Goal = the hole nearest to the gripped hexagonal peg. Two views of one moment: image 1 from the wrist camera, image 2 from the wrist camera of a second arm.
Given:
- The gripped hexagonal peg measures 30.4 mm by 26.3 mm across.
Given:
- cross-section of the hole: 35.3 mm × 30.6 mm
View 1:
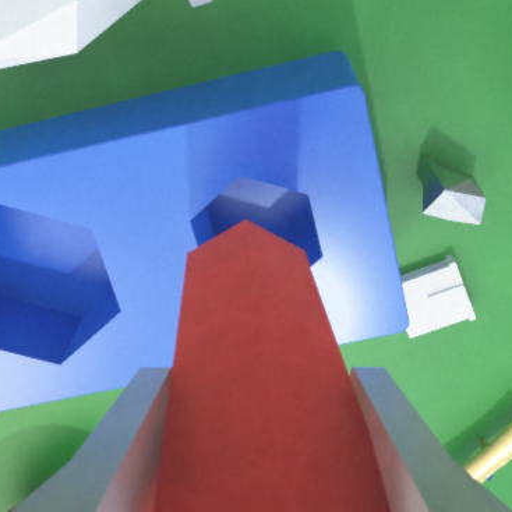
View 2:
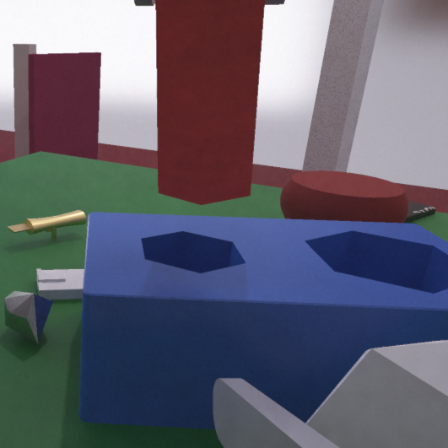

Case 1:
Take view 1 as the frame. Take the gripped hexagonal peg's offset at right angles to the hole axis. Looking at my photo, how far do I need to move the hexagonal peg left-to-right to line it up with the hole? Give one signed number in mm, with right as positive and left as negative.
+1.9 mm

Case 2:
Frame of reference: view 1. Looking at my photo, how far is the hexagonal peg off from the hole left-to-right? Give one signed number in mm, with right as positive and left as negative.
-1.9 mm

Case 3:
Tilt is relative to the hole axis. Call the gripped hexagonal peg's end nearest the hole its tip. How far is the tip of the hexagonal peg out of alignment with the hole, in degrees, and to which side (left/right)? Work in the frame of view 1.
4 degrees, left

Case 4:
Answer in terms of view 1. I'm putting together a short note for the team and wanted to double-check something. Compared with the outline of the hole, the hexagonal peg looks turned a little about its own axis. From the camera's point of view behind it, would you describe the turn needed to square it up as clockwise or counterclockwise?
Counterclockwise

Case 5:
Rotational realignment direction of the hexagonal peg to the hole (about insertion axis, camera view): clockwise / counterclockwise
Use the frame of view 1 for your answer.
counterclockwise

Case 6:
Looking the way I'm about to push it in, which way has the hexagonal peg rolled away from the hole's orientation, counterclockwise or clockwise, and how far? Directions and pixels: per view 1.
Clockwise, 14°.

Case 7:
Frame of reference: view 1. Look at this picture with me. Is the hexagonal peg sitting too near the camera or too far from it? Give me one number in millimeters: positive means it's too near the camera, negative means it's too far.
-1.1 mm

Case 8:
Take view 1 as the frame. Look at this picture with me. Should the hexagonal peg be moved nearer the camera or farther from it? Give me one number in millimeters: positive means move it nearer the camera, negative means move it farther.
+1.1 mm

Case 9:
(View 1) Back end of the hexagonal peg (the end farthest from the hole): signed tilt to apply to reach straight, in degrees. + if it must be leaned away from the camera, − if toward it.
8°
